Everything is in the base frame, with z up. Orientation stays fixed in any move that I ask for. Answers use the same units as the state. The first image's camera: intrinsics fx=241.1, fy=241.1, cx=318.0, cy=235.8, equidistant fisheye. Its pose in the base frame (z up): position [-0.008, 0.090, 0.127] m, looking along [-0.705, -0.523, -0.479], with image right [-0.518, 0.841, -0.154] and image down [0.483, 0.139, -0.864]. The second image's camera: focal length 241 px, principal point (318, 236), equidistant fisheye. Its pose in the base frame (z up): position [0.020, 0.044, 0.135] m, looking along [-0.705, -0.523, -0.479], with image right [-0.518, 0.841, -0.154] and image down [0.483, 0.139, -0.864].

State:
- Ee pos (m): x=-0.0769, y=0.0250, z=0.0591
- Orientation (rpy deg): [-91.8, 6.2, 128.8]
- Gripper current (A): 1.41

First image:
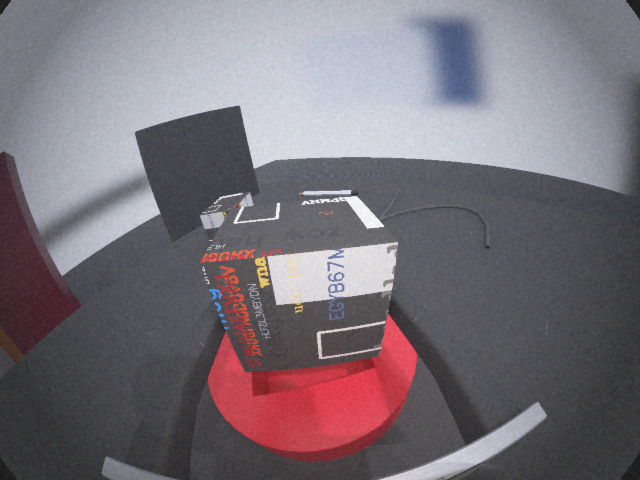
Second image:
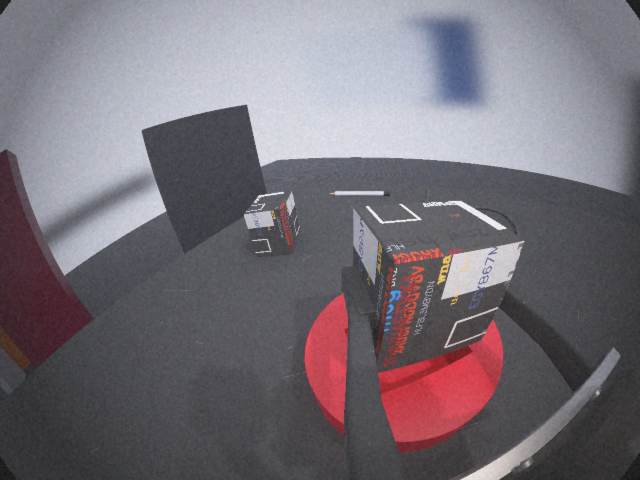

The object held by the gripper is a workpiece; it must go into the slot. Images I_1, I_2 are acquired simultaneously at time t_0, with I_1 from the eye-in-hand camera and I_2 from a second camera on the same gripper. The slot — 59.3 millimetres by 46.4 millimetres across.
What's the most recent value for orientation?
[-91.8, 6.2, 128.8]
